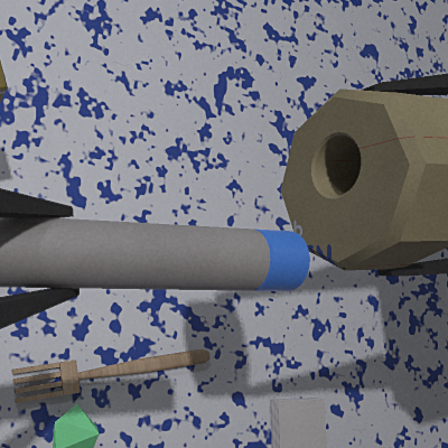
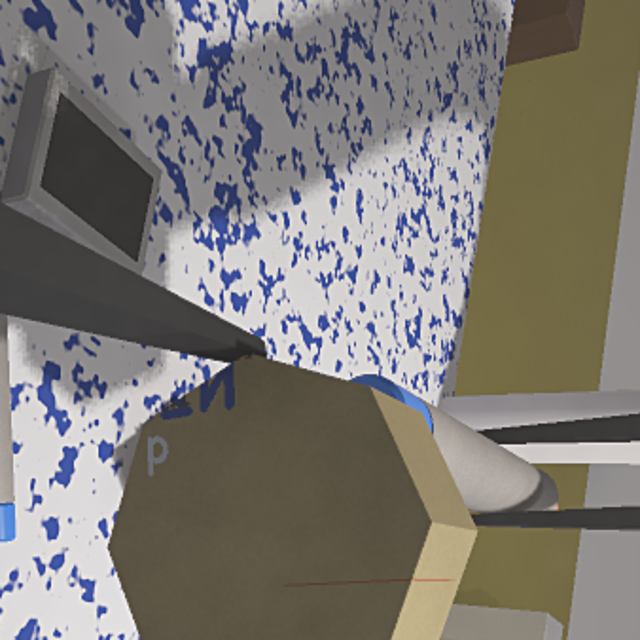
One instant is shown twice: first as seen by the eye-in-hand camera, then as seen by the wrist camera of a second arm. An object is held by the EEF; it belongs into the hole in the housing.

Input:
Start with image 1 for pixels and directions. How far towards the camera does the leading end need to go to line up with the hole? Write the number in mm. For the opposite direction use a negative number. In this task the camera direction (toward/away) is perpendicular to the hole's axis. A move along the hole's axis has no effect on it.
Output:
-3
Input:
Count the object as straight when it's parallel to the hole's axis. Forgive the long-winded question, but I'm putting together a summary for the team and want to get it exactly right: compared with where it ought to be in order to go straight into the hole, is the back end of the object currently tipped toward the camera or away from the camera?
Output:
Toward
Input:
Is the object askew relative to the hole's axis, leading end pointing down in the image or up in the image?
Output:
Down
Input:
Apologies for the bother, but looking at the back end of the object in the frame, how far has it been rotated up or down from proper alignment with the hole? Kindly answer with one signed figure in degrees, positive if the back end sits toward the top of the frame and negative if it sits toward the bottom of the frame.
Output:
+3.4°
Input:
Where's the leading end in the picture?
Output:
(289, 261)
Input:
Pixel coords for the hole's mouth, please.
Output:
(334, 165)
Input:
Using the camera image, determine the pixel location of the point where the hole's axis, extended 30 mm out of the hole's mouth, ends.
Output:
(241, 163)
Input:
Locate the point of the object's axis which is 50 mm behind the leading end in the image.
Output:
(123, 255)
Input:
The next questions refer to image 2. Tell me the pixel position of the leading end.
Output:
(361, 418)
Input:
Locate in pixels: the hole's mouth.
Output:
(322, 567)
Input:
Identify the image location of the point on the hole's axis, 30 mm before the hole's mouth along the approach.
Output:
(390, 570)
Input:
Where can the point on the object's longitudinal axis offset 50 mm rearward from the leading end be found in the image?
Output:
(459, 465)
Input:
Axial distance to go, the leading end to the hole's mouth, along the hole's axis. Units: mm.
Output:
16 mm
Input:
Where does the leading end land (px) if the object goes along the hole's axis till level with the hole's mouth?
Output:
(321, 402)
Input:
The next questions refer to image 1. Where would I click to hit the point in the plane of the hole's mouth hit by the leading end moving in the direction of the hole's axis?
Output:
(339, 259)
